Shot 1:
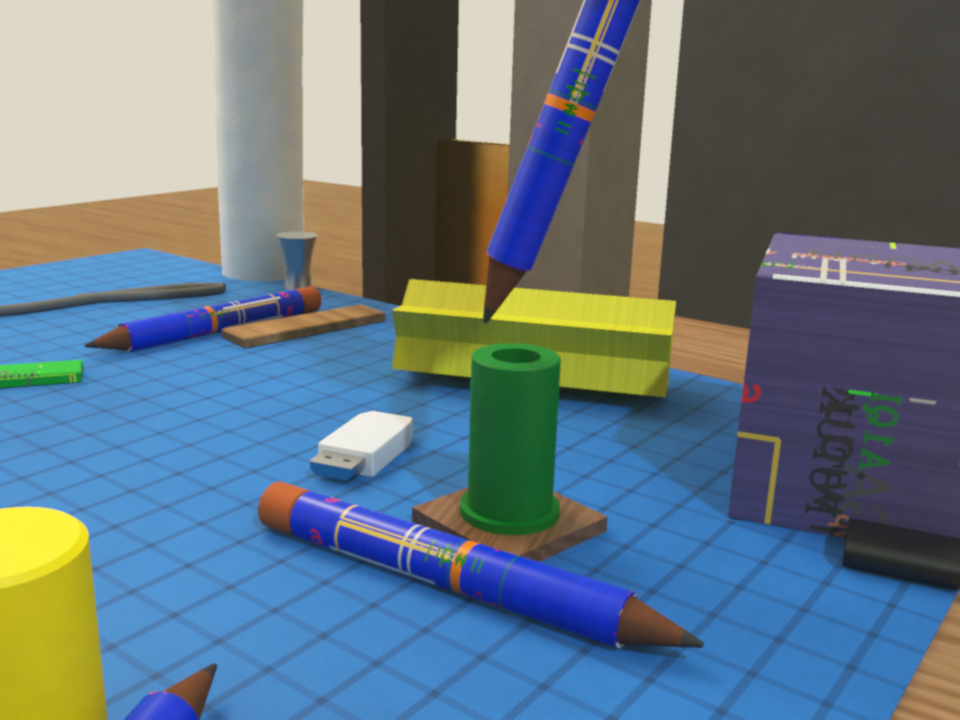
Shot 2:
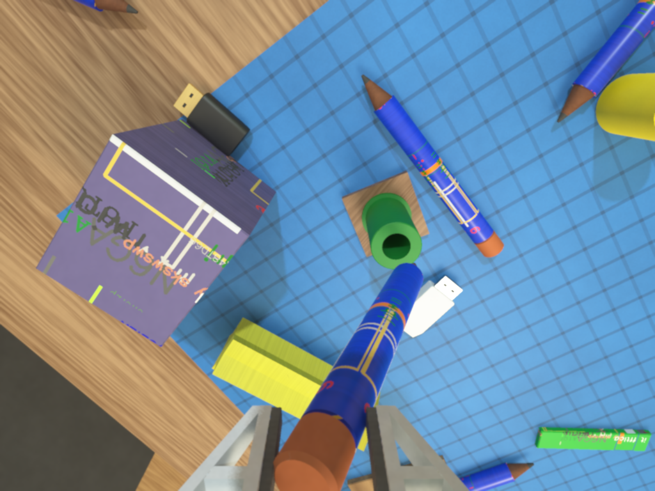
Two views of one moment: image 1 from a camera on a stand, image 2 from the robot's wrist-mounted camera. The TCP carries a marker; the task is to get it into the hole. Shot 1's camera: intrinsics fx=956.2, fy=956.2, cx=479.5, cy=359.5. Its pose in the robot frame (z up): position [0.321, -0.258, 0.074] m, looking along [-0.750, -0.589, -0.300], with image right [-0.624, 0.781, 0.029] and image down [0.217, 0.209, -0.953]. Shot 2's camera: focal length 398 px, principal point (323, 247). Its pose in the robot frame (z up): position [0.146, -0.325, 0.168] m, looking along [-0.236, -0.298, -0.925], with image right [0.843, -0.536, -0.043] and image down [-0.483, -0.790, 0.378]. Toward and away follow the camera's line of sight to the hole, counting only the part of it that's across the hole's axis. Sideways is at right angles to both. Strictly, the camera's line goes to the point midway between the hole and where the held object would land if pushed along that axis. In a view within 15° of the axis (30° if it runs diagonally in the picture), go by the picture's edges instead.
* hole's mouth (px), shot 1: (516, 355)
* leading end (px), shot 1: (484, 322)
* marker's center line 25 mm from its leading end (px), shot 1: (520, 231)
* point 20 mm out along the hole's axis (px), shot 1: (519, 279)
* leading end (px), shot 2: (414, 264)
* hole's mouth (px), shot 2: (396, 246)
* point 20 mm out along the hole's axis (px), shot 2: (402, 265)
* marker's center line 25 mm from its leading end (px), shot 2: (403, 285)
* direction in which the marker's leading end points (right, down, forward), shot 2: [0.36, -0.28, 0.89]
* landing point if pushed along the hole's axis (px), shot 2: (411, 256)
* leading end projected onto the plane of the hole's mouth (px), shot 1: (483, 352)

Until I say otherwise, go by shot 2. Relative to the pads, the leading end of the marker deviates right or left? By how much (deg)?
right, 21°

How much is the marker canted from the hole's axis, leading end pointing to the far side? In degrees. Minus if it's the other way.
12

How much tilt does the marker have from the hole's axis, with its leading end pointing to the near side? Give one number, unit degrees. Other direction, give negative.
-12

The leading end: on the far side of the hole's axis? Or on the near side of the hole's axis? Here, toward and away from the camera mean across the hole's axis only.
far side

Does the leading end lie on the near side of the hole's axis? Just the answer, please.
no

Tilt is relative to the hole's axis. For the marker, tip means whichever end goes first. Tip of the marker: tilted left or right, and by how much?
Right by 15°

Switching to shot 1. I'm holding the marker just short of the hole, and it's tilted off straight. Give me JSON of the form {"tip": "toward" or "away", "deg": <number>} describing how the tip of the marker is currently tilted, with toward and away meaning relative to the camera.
{"tip": "toward", "deg": 2}

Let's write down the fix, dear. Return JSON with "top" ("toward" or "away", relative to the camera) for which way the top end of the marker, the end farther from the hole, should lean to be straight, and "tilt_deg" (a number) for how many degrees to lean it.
{"top": "toward", "tilt_deg": 2}

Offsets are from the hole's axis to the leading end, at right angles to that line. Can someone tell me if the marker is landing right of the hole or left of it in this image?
It's landing left of it.

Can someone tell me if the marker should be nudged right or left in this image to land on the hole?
It should be nudged right.
